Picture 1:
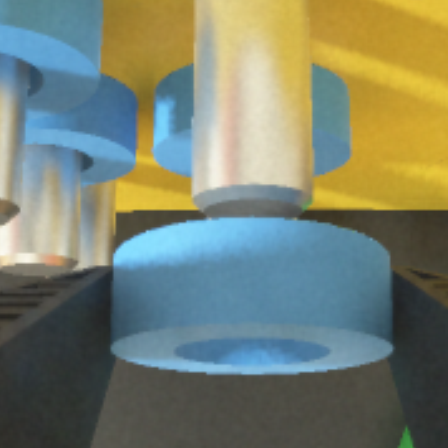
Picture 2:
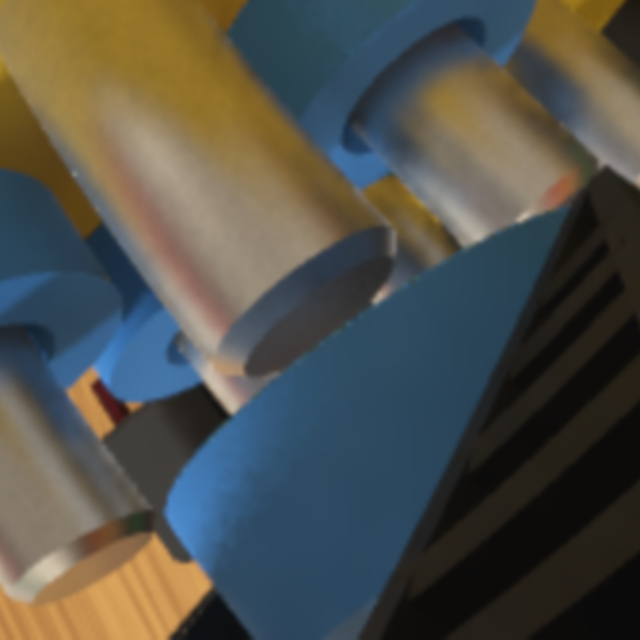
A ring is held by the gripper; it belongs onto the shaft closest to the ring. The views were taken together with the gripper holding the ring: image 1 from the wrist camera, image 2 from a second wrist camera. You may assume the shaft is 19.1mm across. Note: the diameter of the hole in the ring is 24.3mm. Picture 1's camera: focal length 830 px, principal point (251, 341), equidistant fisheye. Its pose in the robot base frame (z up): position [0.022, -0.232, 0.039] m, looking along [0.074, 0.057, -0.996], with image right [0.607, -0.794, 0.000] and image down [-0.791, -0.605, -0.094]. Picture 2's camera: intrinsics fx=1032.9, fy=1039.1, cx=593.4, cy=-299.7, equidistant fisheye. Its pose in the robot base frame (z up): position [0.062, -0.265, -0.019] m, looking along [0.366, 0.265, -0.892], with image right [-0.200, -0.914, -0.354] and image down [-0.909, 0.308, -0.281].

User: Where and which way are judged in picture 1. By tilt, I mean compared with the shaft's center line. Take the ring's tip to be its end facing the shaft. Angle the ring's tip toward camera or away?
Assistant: toward
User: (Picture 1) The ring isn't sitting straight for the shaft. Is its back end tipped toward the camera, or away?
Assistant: Toward
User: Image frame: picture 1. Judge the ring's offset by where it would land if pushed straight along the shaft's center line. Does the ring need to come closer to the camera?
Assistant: Yes.
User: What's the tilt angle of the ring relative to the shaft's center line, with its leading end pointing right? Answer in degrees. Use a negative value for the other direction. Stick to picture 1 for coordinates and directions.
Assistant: 0
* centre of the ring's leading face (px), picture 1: (251, 262)
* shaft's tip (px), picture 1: (253, 211)
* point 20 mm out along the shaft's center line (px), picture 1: (253, 339)
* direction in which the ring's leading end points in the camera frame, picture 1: [0.00, -0.98, 0.19]
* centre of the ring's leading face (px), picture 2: (397, 383)
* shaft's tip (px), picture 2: (321, 318)
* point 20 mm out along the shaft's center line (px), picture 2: (498, 502)
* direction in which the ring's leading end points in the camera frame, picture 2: [-0.68, -0.51, 0.53]
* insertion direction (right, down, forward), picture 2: [-0.72, -0.53, 0.45]
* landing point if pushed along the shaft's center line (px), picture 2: (334, 315)
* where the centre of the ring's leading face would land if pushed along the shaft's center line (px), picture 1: (251, 215)
